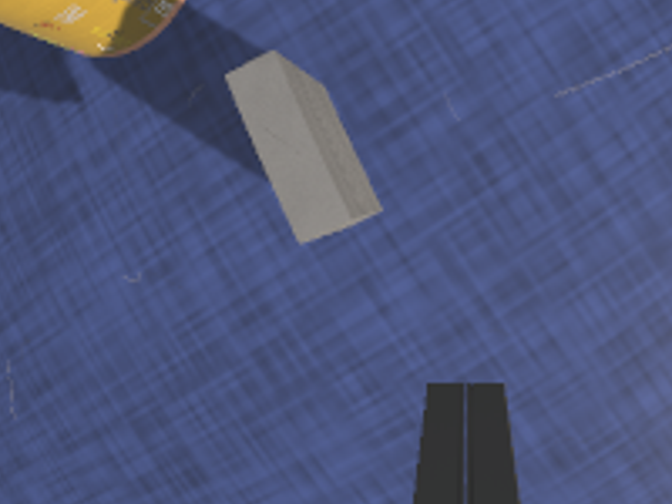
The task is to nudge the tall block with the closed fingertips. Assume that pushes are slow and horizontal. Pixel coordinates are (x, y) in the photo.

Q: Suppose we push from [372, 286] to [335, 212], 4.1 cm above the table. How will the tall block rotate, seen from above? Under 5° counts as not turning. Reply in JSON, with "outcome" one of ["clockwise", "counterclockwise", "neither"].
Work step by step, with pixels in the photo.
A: In the photo, it goes mostly up.
The center of mass is at [313, 152]. Projected to the push's height, it's at [303, 149].
The push's line passes through the center of mass.
Pushing up, through the center of mass, slides it with almost no turn.
Answer: {"outcome": "neither"}
